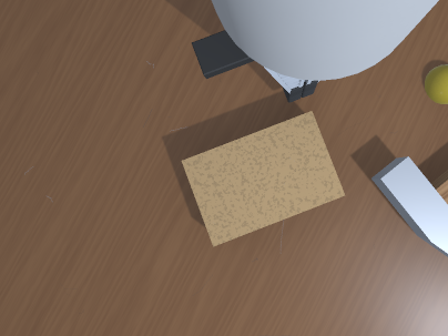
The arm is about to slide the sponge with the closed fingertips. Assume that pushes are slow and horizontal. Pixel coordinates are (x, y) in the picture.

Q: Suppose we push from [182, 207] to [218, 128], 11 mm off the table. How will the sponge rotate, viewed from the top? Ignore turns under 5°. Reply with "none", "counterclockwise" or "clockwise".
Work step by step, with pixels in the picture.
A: In the picture, it goes mostly up.
The center of mass is at [264, 177].
The push's line passes left of the center of mass.
Pushing up, left of the center of mass, turns it clockwise.
Answer: clockwise
